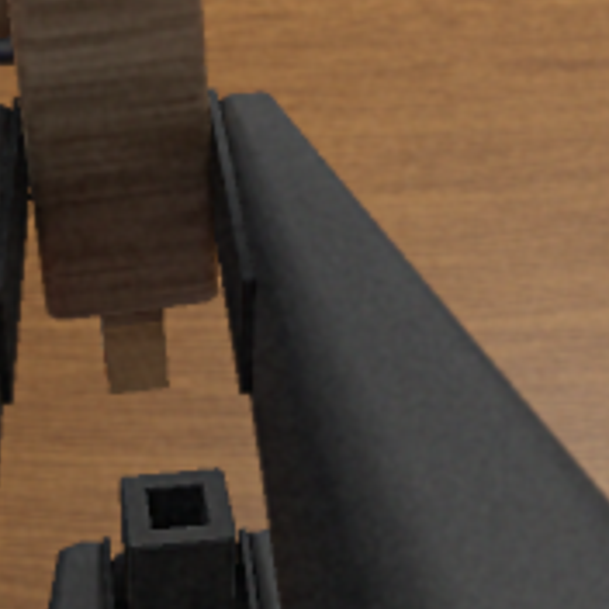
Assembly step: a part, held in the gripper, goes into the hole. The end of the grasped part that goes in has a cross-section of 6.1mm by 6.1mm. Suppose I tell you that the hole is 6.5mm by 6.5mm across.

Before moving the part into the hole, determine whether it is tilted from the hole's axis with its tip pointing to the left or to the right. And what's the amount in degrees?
3 deg right
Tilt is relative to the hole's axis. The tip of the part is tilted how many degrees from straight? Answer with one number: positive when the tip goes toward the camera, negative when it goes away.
+2°
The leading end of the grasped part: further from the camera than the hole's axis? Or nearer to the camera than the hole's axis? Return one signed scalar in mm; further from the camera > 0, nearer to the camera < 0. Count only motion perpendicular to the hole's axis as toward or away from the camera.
-1
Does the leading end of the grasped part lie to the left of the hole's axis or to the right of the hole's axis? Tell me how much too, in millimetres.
4 mm left
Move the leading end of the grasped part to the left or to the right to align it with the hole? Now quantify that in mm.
4 mm right
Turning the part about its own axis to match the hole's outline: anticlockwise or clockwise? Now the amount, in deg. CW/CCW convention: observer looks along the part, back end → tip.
1 deg clockwise
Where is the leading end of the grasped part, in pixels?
(136, 374)
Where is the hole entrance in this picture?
(176, 506)
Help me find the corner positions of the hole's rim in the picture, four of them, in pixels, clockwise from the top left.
(145, 489), (201, 484), (208, 523), (151, 528)
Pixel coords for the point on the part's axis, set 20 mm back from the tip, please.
(121, 215)
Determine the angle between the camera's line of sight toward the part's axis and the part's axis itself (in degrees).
52
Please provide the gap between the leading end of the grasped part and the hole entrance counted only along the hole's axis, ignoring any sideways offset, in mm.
22
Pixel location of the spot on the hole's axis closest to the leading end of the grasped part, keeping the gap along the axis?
(176, 370)
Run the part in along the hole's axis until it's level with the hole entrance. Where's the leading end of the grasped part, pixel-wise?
(140, 510)
